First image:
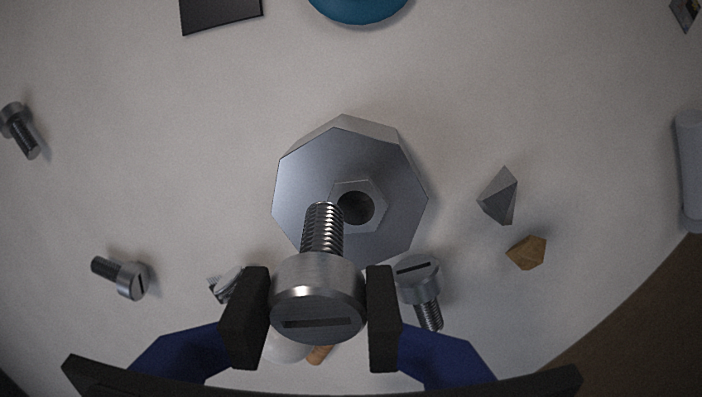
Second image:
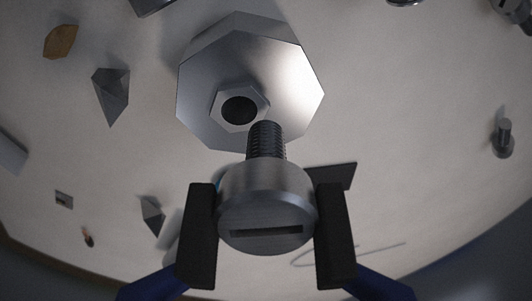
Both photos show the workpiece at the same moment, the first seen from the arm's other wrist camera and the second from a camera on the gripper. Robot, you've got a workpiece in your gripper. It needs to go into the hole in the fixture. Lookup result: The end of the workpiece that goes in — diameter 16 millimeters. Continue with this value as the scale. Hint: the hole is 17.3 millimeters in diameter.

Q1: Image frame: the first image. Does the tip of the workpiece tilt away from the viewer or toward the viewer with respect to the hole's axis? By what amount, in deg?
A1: 9° toward
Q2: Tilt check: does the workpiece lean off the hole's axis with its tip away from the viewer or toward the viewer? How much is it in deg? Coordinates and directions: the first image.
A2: 9° toward
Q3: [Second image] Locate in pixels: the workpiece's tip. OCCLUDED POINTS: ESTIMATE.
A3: [265, 134]
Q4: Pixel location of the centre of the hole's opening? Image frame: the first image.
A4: [355, 208]
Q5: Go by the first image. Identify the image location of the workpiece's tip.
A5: [324, 215]
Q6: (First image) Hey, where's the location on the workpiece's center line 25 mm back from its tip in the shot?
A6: [320, 259]
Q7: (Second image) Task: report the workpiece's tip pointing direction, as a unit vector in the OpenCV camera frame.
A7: [0.00, -0.58, 0.82]
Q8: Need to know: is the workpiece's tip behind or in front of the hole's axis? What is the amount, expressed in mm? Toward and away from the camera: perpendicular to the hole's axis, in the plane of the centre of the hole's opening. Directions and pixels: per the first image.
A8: 0 mm
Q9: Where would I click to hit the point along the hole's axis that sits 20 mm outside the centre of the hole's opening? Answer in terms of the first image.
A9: [351, 230]
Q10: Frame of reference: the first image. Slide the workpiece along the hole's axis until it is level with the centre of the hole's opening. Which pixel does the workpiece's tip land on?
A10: [329, 201]
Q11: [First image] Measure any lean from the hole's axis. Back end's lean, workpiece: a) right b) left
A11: a
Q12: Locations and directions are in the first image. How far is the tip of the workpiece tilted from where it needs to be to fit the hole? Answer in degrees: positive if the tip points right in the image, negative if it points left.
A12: -7°
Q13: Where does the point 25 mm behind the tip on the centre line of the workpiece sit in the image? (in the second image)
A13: [265, 171]
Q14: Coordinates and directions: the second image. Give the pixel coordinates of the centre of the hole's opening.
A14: [239, 111]
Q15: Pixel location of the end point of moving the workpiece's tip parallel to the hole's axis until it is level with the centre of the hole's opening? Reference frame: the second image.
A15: [263, 115]
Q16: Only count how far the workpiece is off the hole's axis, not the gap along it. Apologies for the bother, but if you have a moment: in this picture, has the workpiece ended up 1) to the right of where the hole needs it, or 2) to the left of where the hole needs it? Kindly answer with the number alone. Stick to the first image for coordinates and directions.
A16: 2
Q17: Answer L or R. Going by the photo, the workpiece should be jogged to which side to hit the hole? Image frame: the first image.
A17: R
